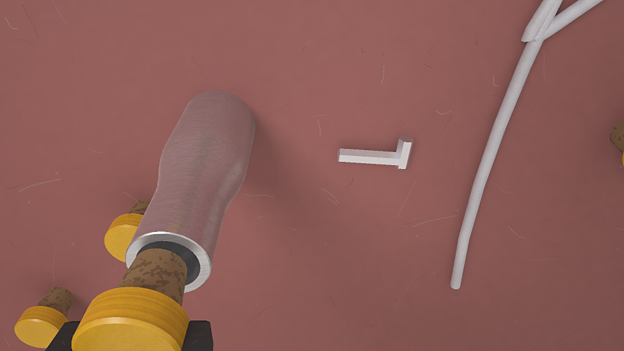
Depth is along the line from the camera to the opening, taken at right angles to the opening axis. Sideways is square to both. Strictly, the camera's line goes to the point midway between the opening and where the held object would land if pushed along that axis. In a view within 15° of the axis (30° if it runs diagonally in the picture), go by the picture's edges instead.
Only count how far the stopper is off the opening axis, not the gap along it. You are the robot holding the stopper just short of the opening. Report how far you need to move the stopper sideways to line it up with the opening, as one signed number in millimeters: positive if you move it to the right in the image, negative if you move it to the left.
+2 mm
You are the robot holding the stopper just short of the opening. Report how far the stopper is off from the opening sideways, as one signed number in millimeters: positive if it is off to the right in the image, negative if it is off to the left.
-2 mm
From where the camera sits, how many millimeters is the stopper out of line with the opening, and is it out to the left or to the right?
2 mm, to the left
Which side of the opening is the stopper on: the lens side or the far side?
the lens side
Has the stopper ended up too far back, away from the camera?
No
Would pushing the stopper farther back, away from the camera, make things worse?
No
